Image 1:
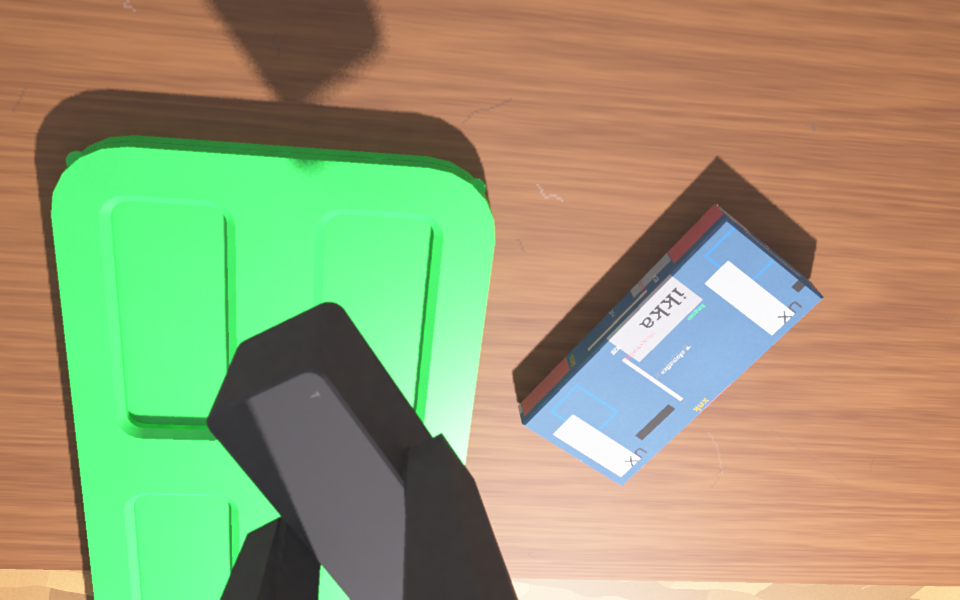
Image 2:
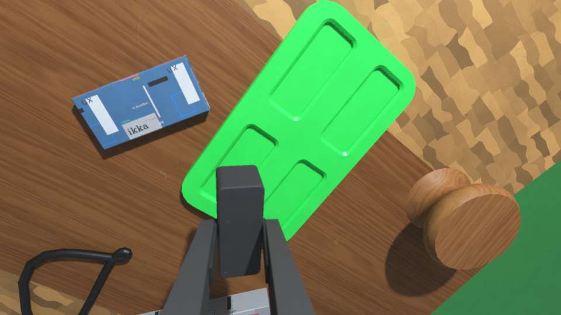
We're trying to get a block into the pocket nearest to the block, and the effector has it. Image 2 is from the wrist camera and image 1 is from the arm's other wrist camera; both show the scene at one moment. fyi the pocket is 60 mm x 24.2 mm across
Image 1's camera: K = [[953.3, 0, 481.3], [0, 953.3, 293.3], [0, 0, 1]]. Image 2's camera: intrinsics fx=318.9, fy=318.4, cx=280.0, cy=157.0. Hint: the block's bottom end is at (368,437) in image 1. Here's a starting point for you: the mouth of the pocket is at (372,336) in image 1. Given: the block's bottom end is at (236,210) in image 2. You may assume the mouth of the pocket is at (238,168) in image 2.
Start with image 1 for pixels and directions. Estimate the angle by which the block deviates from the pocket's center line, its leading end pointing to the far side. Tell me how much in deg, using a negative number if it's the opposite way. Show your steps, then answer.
If it were straight, the block would be seen about 38° from end-on
It's seen about 38° from end-on
Its tail end leans 38 - 38 = 0°
Answer: 0

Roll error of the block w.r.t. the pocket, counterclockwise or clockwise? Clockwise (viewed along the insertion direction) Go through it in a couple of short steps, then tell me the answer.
Across its leading end, its midline runs from (320,458) to (416,415)
Matched to the pocket, that would run from (311,431) to (423,442)
So it's rolled about 35° counterclockwise
Answer: Counterclockwise

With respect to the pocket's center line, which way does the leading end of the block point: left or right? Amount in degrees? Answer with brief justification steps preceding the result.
Leading end at (368,437)
20 mm back along its center line: (355,508)
If it were straight, that would be at (367,509)
The difference has a component of 12.2 px left
At about 5.89 px/mm, that's 12.2 / 5.89 = 2.1 mm
Its tail end leans asin(2.1 / 20) = 6° that way, so its leading end points right
Answer: Right, 6°

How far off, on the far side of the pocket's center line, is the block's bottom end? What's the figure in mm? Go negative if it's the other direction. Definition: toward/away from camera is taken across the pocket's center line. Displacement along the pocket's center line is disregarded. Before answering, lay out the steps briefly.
Image 1: leading end at (368,437), pocket at (372,336)
Image 2: leading end at (236,210), pocket at (238,168)
Let g be the gap along the axis, d the offset away from image 1's camera, and s the offset to the right in image 1
s ≈ -1.0 mm
In image 1 it looks 19.1 mm out along the axis: 0.53 g + 0.85 d = 19.1
In image 2 it looks 23.9 mm out along the axis: 0.42 g - 0.75 d - 0.51 s = 23.9
Solving: g = 45.3 mm, d = -5.8 mm
Answer: -5.8
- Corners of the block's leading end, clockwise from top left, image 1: (234,346), (334,298), (488,518), (396,555)
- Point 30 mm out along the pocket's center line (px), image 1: (373,413)
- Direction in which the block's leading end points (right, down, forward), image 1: [0.00, -0.48, 0.88]
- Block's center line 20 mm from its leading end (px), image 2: (240,232)
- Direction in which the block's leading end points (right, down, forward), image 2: [-0.22, -0.44, 0.87]
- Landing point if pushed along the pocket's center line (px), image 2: (235,174)
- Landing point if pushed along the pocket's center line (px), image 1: (368,315)
